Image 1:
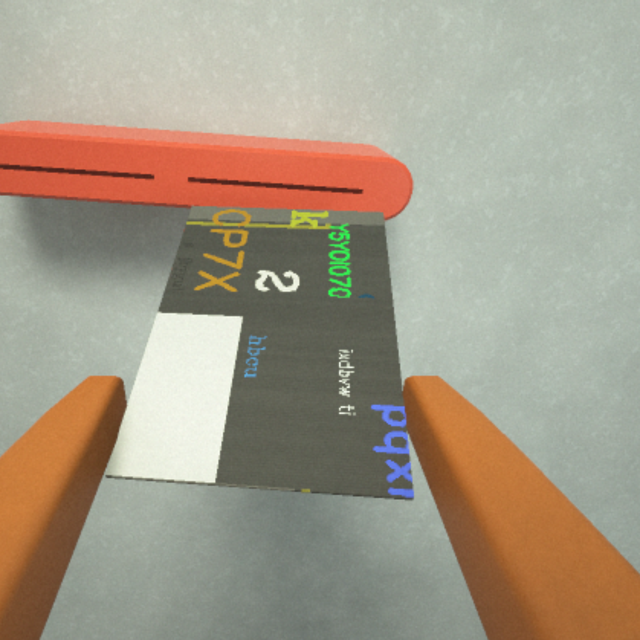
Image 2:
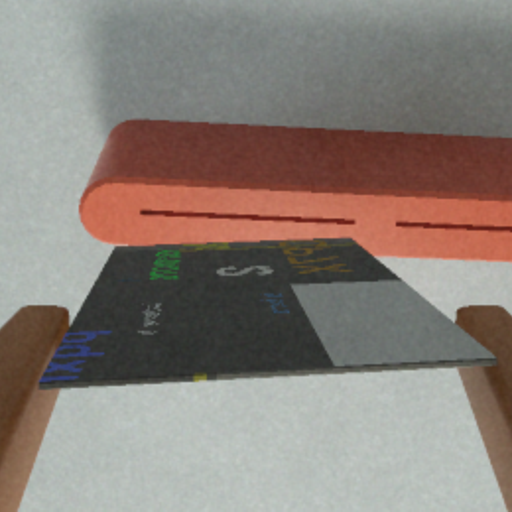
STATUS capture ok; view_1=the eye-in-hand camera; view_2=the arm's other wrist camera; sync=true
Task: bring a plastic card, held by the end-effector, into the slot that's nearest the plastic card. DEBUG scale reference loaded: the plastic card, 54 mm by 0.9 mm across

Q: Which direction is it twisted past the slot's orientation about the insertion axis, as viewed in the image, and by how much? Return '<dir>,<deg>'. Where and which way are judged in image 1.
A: counterclockwise,4
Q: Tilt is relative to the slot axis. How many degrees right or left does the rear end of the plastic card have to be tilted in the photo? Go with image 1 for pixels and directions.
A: 4° right.
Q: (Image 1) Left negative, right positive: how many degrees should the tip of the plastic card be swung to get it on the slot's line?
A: -4°
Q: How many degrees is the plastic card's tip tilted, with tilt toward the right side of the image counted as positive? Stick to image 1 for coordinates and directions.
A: 4°
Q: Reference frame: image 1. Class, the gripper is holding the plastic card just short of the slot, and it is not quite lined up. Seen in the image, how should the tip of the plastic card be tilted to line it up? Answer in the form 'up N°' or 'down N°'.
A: down 21°
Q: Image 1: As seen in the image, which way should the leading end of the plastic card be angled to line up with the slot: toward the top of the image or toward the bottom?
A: bottom
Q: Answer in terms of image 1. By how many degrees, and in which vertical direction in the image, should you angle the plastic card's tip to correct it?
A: 21° down
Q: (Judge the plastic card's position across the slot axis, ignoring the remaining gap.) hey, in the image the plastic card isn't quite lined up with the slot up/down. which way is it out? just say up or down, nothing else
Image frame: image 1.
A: down
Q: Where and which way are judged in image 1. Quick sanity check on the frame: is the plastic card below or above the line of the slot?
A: Below
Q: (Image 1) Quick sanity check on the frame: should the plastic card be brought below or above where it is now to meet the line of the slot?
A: Above
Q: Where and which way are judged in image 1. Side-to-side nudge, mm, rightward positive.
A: -3 mm
